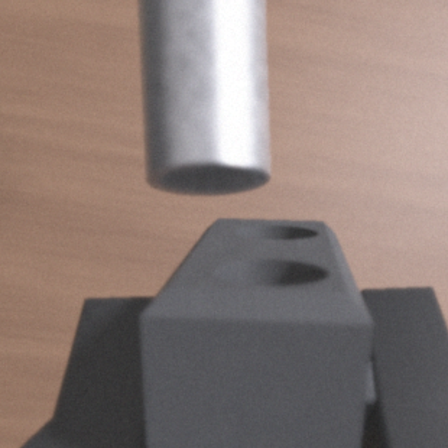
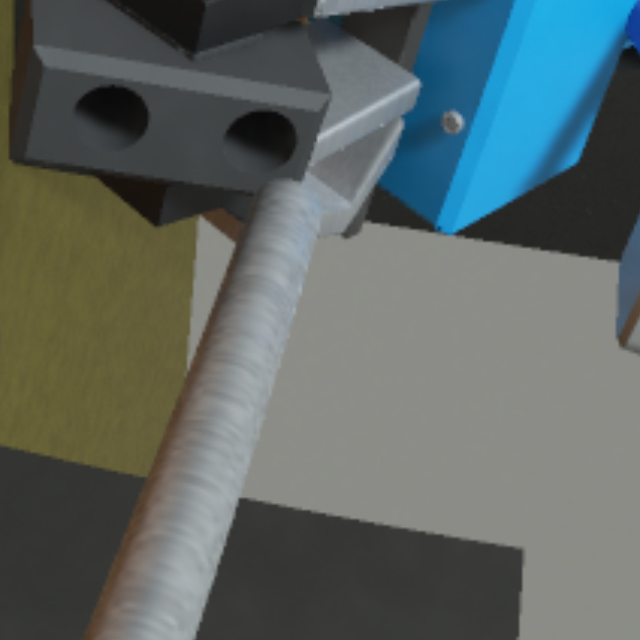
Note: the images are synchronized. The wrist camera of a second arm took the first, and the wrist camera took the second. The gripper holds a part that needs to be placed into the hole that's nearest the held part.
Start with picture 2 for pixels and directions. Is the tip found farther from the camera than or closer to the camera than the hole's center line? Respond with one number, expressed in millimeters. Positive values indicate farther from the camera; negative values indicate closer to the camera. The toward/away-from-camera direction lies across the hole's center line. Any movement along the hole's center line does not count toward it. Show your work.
Picture 2: tip at (287,209), hole at (260,142)
Picture 1: tip at (208,180), hole at (271,271)
Let g be the gap along the axis, d the offset away from picture 2's camera, and s the offset to the right in picture 2
s ≈ 1.1 mm
In picture 2 it looks 11.6 mm out along the axis: 0.55 g + 0.84 d = 11.6
In picture 1 it looks 8.2 mm out along the axis: 0.97 g - 0.11 d - 0.2 s = 8.2
Solving: g = 9.5 mm, d = 7.6 mm
Answer: +7.6
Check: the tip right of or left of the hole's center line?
Right
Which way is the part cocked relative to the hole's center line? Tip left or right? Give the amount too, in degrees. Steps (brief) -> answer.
Tip at (287,209)
50 mm back along its center line: (217,418)
If it were straight, that would be at (349,426)
The difference has a component of 125.1 px left
At about 7.63 px/mm, that's 125.1 / 7.63 = 16.4 mm
Its tail end leans asin(16.4 / 50) = 19° that way, so its tip points right
Answer: Right, 19°
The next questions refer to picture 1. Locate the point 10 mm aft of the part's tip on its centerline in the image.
(204,70)
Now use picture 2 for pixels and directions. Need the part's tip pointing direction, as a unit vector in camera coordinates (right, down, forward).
[0.29, -0.50, 0.81]
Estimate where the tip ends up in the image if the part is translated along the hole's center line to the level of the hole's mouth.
(277,177)
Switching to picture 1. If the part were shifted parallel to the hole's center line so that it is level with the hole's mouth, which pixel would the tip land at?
(209,280)
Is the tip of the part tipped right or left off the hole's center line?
Right
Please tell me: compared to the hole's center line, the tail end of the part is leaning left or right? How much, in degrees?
Left, 3°
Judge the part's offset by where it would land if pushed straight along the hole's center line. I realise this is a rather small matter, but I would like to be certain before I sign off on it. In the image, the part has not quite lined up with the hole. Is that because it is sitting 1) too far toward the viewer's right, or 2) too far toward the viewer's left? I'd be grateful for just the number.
2
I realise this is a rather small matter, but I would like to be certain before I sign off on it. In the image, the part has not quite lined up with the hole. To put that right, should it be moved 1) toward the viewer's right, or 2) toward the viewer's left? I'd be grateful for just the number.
1
